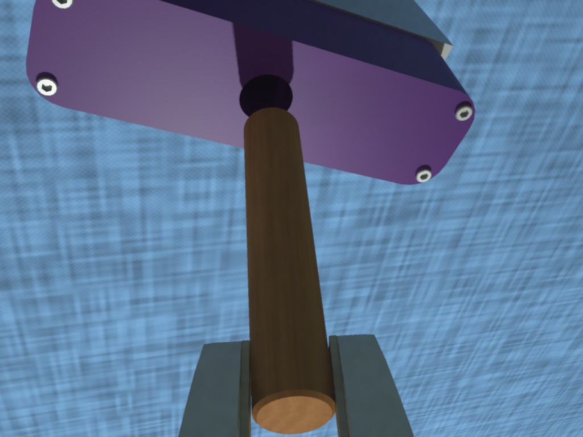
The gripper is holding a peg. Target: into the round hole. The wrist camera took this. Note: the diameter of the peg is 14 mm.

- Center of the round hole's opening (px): (266, 98)
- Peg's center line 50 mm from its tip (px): (283, 280)
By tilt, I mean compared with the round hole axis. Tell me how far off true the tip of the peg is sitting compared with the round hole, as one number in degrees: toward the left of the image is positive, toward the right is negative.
-5°
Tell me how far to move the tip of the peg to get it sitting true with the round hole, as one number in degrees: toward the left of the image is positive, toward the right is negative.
5°
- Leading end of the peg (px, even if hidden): (271, 128)
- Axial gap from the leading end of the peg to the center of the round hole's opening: 10.6 mm
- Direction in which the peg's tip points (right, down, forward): [-0.07, -0.70, 0.71]
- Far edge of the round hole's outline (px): (271, 120)
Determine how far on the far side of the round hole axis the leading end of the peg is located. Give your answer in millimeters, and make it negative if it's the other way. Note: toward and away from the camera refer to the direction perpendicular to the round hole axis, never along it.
2.3
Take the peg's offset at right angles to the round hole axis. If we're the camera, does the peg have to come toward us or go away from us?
toward us
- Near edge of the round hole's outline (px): (260, 75)
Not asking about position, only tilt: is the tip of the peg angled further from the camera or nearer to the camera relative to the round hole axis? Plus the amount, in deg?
Nearer, 1°
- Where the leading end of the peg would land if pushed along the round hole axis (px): (265, 106)
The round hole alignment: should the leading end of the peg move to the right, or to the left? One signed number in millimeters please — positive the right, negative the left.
0.6
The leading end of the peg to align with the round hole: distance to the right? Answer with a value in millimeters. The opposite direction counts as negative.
0.6
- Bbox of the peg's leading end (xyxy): [246, 108, 295, 148]
